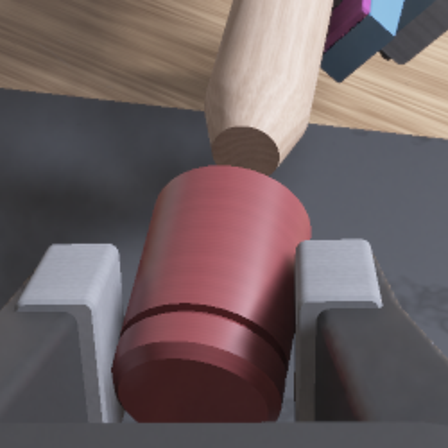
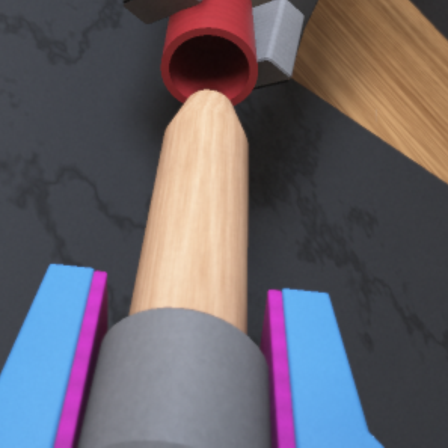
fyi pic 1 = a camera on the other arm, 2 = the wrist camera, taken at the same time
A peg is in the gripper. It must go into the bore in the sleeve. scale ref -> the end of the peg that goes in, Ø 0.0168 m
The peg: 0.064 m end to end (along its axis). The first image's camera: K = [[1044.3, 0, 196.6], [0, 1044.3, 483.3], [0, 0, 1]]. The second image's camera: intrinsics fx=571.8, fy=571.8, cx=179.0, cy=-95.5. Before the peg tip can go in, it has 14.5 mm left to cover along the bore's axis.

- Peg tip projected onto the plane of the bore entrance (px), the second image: (210, 70)
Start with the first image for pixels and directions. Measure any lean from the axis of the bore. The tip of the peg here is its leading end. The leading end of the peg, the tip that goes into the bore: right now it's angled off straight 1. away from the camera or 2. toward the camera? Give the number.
2
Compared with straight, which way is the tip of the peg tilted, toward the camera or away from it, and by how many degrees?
Toward the camera, 3°
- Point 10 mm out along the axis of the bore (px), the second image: (207, 96)
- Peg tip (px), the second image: (208, 110)
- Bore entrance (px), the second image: (209, 70)
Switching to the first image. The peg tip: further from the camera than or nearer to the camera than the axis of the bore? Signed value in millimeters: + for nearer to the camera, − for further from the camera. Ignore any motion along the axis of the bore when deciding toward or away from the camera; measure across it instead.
0.2
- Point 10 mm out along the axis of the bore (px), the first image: (242, 176)
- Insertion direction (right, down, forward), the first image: [-0.18, 0.86, -0.48]
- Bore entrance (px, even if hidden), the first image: (231, 226)
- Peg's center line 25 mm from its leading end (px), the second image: (199, 208)
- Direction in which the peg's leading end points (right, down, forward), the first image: [-0.19, 0.83, -0.52]
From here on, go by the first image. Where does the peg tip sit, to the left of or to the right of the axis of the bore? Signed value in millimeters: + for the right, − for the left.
-0.3
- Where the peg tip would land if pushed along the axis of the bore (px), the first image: (230, 224)
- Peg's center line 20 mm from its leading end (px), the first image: (265, 72)
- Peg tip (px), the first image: (245, 154)
